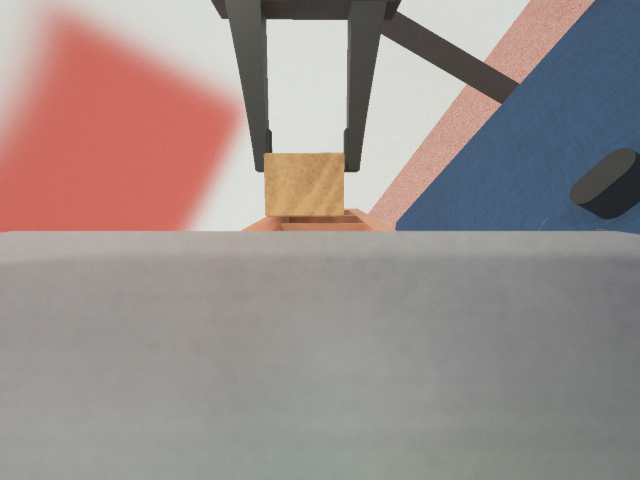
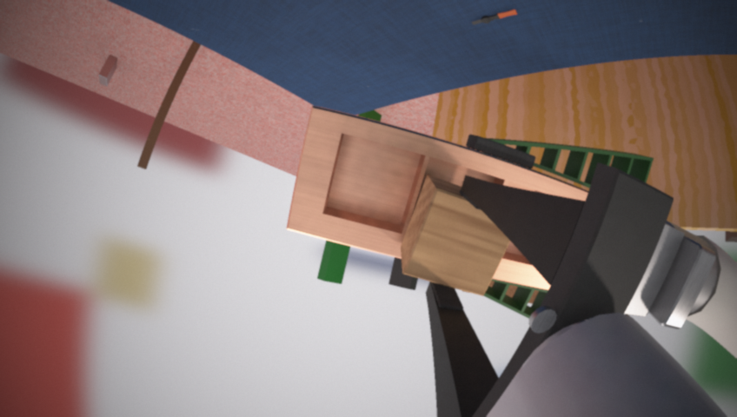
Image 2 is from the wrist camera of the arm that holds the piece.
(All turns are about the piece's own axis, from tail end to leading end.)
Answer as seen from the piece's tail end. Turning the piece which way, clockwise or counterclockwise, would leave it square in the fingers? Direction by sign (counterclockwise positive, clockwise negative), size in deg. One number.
4.0
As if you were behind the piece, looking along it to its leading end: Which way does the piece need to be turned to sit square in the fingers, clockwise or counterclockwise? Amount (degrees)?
4.0° counterclockwise
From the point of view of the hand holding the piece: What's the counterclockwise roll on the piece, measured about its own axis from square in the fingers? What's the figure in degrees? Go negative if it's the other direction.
-4.0
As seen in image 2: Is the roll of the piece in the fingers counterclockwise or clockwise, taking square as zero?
Clockwise
